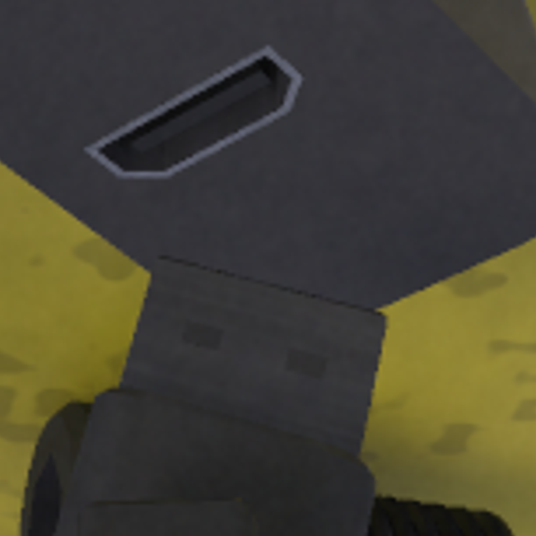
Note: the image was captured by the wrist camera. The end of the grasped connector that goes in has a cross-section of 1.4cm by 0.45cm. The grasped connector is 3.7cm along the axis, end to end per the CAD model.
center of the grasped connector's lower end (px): [270, 295]
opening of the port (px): [200, 121]
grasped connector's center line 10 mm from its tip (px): [231, 455]
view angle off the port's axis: 48.5 degrees
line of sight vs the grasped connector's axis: 70.4 degrees
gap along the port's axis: 14.6 mm
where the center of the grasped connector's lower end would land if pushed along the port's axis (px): [244, 116]
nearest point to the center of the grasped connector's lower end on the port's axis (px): [221, 300]
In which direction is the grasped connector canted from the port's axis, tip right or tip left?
right
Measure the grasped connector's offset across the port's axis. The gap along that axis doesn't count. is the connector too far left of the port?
no
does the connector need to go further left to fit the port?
yes
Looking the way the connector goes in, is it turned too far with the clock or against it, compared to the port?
With it
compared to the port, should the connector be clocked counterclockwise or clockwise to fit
counterclockwise
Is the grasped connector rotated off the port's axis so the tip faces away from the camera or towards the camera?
towards
